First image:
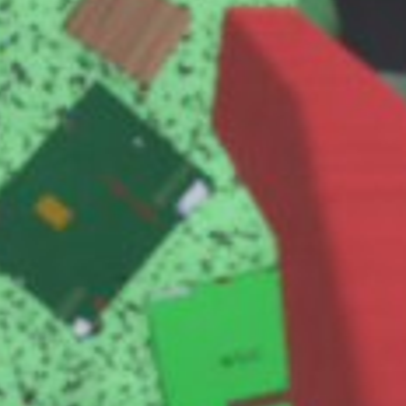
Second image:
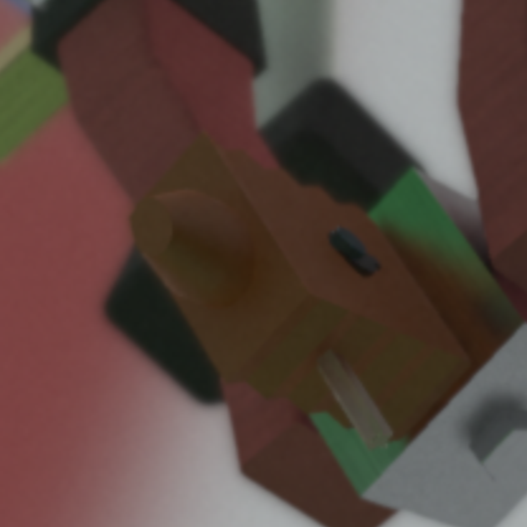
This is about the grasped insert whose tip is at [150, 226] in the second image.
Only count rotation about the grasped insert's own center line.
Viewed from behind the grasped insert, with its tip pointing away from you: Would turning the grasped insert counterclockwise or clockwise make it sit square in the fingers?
counterclockwise

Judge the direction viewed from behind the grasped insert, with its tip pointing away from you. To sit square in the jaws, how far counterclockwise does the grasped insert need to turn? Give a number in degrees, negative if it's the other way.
9

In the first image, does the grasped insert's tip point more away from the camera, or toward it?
away

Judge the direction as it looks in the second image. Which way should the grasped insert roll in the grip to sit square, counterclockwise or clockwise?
clockwise
